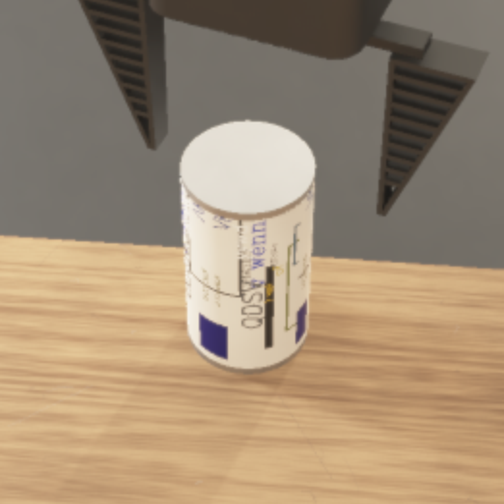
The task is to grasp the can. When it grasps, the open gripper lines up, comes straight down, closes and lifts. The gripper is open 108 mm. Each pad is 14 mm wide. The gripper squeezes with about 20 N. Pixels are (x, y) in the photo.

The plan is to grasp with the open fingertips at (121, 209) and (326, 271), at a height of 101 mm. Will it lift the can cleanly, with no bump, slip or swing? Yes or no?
No
